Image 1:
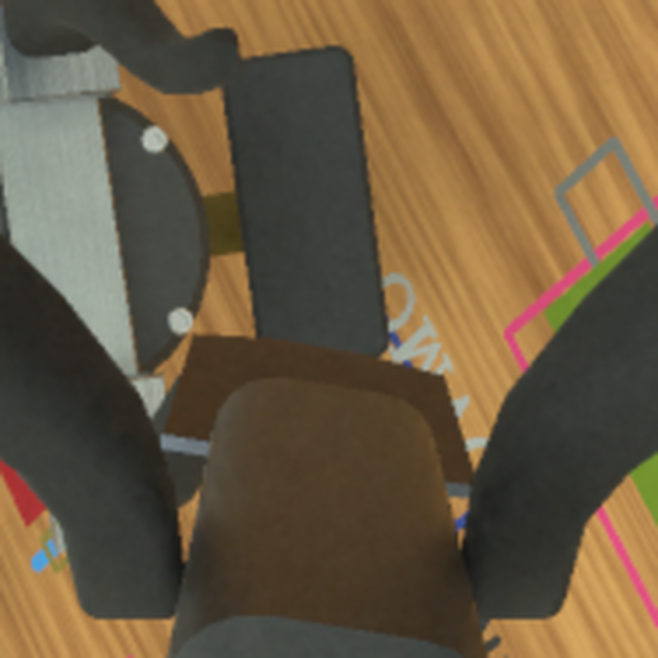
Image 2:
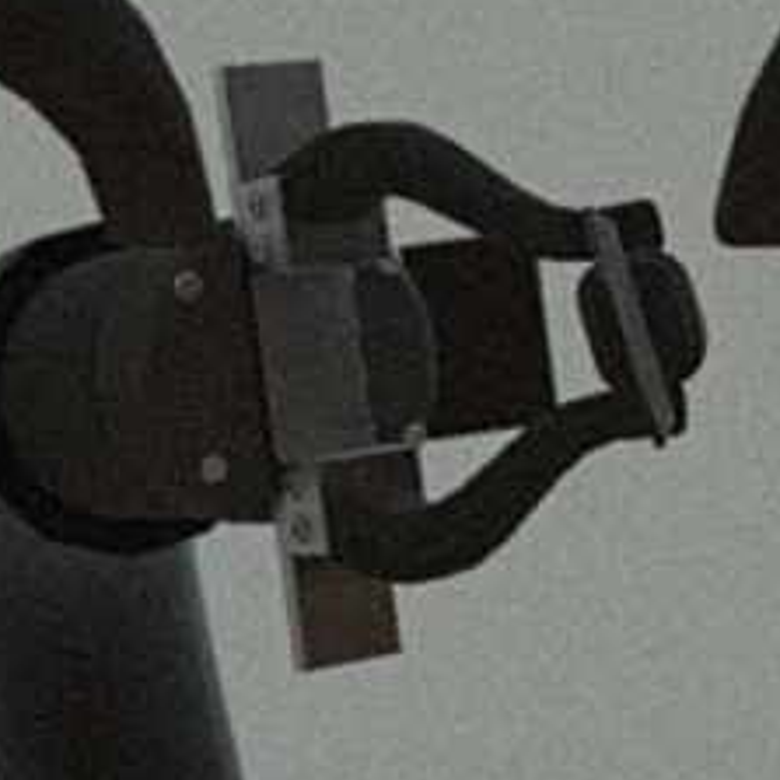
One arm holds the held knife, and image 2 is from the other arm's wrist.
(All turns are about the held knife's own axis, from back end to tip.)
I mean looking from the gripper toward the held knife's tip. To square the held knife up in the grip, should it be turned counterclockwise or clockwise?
Counterclockwise

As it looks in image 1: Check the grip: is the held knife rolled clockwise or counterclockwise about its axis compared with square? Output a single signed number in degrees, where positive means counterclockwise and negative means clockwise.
-10

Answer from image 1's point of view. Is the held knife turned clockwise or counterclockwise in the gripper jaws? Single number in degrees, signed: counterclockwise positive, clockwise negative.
-10

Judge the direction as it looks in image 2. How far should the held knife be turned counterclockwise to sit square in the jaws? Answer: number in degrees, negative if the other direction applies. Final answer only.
-10
